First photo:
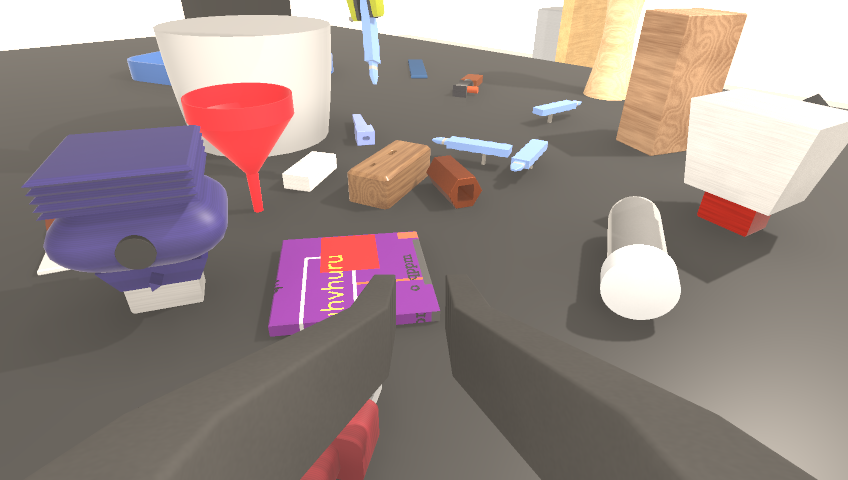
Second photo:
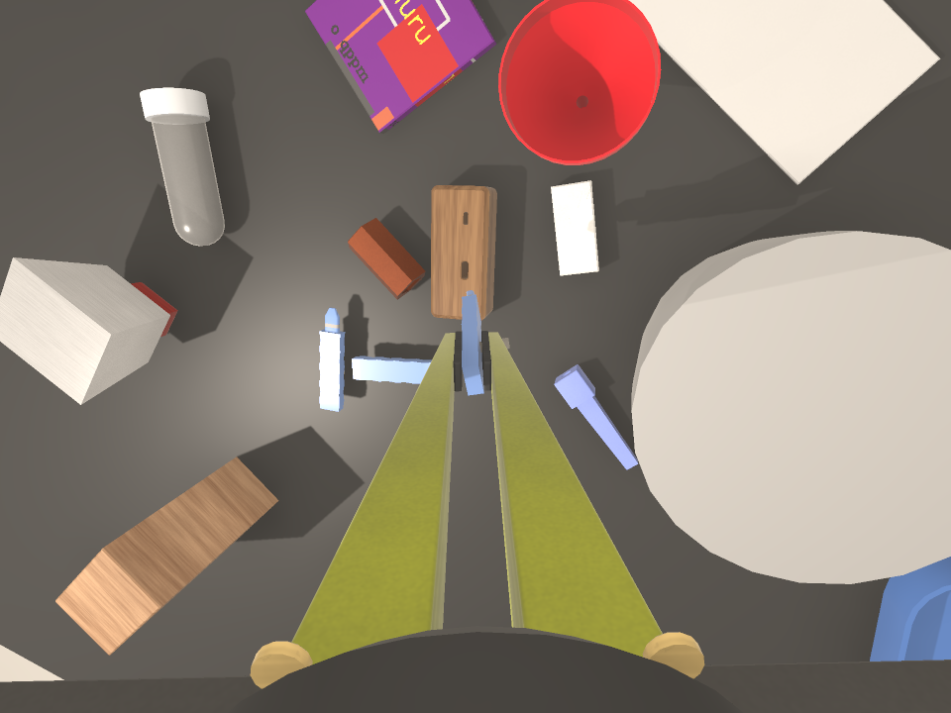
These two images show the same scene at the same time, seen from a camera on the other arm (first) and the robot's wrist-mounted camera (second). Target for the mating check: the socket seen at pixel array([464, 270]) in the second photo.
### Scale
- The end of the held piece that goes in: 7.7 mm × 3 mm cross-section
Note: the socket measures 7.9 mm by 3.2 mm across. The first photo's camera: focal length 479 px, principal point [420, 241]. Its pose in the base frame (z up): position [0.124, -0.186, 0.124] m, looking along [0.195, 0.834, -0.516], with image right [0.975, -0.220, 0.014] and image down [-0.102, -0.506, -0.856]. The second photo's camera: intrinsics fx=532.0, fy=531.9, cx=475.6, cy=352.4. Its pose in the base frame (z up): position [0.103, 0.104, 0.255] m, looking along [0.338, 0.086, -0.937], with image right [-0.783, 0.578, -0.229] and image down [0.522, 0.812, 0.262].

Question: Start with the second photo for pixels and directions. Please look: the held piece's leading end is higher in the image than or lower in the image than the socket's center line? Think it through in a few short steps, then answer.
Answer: Tip at [471, 293], socket at [464, 270]
Gap along the axis ≈ 38.6 mm
Pushed straight in, it lands at [491, 280]
Its miss has a component of 9.2 px toward the bottom of the picture
Scale that way ≈ 2.21 px/mm
Offset = 9.2 / 2.21 = 4.2 mm
Final answer: lower
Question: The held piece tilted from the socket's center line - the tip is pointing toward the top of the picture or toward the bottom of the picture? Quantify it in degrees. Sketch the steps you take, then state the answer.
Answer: Tip at [471, 293]
50 mm back along its center line: [472, 370]
If it were straight, that would be at [431, 320]
The difference has a component of 50.7 px toward the bottom of the picture
At about 3.21 px/mm, that's 50.7 / 3.21 = 15.8 mm
Its back end leans asin(15.8 / 50) = 18° that way, so its tip points toward the top of the picture
Final answer: up, 18°
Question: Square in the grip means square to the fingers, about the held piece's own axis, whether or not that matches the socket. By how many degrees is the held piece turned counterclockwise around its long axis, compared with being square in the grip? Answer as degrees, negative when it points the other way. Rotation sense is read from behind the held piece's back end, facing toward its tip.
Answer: 9
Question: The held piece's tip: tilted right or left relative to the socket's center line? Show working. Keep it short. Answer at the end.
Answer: Tip at [471, 293]
50 mm back along its center line: [472, 370]
If it were straight, that would be at [431, 320]
The difference has a component of 37.5 px right
At about 3.21 px/mm, that's 37.5 / 3.21 = 11.7 mm
Its back end leans asin(11.7 / 50) = 14° that way, so its tip points left
Final answer: left
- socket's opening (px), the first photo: [391, 152]
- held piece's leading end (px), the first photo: [374, 84]
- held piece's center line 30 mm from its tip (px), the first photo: [370, 30]
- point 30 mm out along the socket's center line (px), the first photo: [390, 103]
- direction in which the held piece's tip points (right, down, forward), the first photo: [0.07, 0.99, 0.15]
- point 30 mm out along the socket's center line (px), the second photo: [446, 279]
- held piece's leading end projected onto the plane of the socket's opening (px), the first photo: [376, 147]
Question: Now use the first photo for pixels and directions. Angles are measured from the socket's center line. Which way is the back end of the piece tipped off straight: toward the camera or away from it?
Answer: The back end is tipped away from the camera.
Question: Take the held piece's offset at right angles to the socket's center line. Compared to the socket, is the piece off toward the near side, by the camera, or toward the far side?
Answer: Toward the far side, 9.6 mm.
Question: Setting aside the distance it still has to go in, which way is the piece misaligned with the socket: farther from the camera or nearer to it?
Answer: Farther
